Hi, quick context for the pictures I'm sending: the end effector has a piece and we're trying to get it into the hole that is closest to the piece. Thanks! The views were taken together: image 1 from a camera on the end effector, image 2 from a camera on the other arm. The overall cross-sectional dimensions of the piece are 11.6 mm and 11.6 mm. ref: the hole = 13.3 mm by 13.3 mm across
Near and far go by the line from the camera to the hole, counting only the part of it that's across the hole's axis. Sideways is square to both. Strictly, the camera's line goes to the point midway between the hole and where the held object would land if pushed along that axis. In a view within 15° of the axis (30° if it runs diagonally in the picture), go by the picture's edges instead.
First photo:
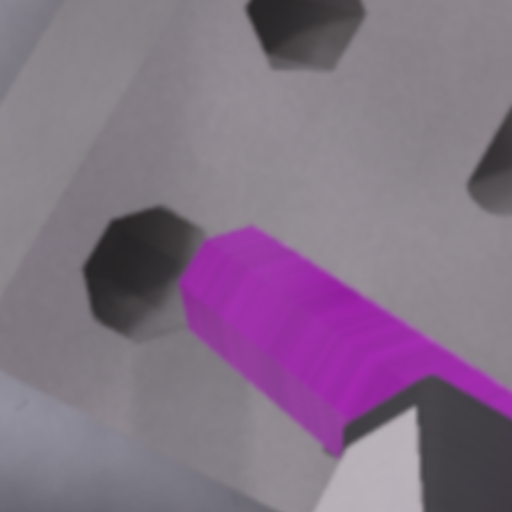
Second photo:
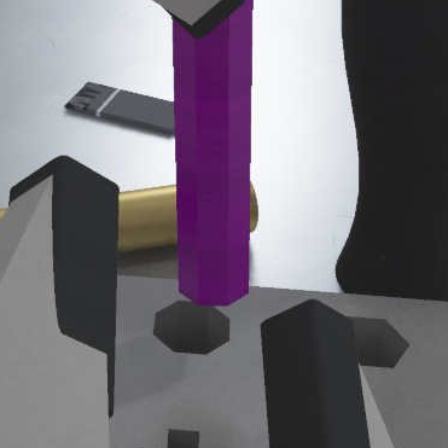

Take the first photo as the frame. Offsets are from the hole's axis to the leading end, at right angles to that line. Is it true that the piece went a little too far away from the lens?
Yes
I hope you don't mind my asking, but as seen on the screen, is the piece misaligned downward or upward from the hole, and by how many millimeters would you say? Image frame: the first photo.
Upward, 3.1 mm
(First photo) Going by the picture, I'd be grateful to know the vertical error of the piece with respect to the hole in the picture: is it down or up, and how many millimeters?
Up, 3.1 mm
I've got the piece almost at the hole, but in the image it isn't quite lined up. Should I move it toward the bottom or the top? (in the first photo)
bottom
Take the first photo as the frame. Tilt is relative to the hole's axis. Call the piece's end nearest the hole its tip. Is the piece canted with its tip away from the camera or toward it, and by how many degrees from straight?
Tip away from the camera, 2°
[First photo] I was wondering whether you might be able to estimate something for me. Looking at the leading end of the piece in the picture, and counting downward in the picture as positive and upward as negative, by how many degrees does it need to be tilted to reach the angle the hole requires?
+4°
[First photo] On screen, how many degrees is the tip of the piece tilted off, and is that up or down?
4°, up
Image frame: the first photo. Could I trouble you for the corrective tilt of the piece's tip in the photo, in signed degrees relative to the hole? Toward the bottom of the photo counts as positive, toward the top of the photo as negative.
+4°
